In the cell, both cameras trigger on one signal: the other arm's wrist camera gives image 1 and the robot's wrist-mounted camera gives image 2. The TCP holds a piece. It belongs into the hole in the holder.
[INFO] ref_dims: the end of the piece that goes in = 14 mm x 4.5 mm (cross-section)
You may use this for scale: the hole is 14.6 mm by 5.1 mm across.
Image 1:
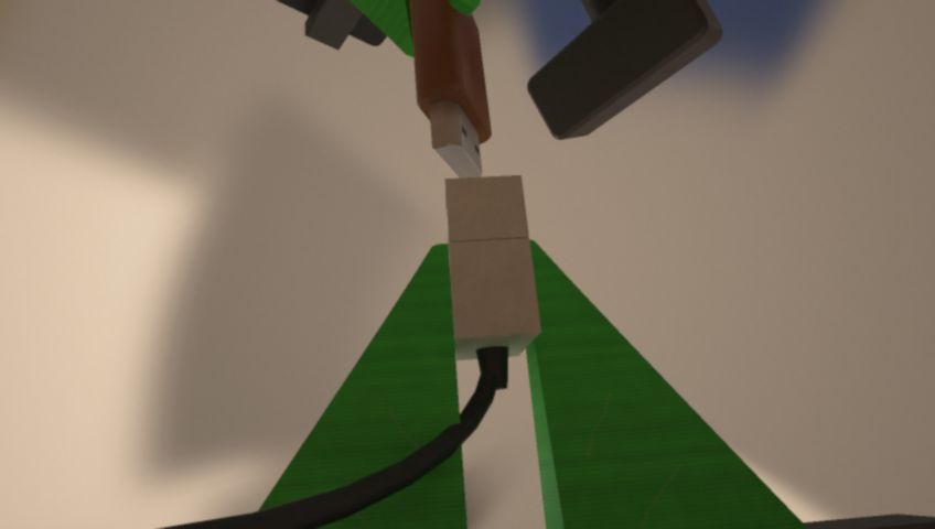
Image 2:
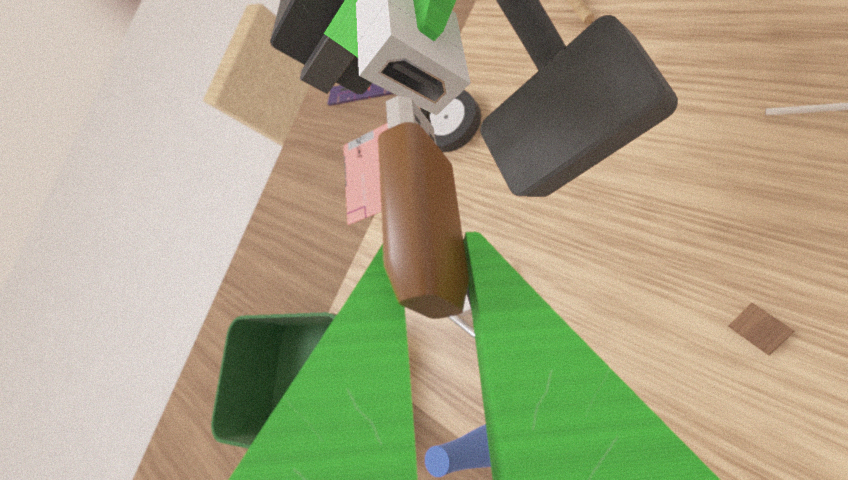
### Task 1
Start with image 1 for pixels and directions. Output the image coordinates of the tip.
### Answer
(461, 165)
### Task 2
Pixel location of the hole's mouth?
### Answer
(479, 208)
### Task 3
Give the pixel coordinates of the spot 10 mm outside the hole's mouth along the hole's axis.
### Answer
(474, 157)
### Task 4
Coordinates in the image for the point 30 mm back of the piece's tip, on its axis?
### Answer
(448, 32)
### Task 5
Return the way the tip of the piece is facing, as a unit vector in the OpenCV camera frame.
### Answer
[0.09, 0.94, -0.33]
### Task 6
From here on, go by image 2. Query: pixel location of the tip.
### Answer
(413, 117)
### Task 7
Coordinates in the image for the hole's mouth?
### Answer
(416, 79)
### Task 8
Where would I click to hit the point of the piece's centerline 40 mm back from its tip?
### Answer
(432, 302)
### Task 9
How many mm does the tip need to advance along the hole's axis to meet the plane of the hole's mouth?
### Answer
8.3 mm
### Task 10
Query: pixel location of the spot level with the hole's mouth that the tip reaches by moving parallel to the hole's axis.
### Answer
(410, 88)
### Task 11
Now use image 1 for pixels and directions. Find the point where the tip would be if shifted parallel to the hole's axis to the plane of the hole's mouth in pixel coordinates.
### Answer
(464, 208)
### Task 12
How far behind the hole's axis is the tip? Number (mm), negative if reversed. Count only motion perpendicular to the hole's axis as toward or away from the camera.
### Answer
-0.4
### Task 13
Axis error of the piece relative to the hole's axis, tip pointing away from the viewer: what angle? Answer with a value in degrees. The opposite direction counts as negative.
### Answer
0
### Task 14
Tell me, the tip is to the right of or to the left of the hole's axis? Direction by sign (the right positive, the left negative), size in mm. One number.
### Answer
-2.5
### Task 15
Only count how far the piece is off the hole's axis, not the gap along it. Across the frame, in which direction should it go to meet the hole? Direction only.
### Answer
right
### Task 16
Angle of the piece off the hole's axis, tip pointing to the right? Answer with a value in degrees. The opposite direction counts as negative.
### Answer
1
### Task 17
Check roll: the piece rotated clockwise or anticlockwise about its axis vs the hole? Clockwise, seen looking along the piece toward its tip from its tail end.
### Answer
Clockwise
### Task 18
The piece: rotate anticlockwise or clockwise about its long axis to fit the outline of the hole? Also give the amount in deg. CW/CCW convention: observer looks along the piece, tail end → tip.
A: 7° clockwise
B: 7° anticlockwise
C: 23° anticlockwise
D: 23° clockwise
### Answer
C
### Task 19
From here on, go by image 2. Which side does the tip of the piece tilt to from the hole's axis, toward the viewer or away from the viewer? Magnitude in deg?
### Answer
Toward, 1°
